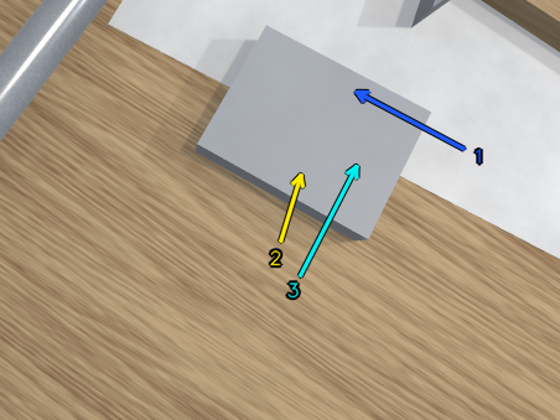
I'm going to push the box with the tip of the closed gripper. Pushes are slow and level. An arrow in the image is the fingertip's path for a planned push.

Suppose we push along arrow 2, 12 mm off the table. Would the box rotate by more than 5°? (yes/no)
no

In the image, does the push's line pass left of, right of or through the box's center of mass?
Through it

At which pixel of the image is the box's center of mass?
(310, 132)

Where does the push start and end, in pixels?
From (280, 241) to (300, 175)
